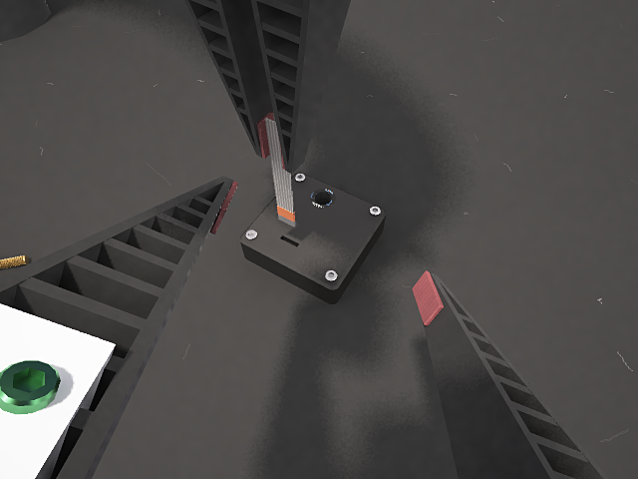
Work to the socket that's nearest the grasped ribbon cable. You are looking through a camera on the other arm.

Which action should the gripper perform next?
It's lined up and straight, so slide it straight in.
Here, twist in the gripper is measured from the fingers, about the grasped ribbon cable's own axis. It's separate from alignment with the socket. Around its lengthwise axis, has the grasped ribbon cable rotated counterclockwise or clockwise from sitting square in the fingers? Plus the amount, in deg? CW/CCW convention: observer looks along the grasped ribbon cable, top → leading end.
counterclockwise, 5°
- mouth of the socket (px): [289, 240]
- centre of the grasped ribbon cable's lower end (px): [287, 222]
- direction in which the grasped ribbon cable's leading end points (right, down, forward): [0.01, 0.58, 0.82]
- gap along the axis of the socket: 15.3 mm
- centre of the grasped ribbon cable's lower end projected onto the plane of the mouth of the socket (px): [289, 241]
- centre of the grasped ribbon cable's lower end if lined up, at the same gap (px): [287, 222]
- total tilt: 0°
